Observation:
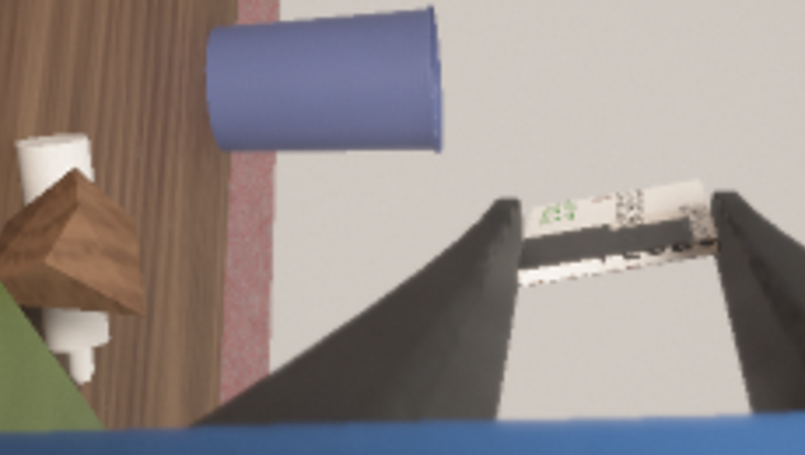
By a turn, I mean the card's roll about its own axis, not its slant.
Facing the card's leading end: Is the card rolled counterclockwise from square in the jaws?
no
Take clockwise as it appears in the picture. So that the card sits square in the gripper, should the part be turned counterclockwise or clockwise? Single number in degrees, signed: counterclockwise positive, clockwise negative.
-8
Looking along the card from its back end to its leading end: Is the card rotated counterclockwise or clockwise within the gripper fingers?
counterclockwise
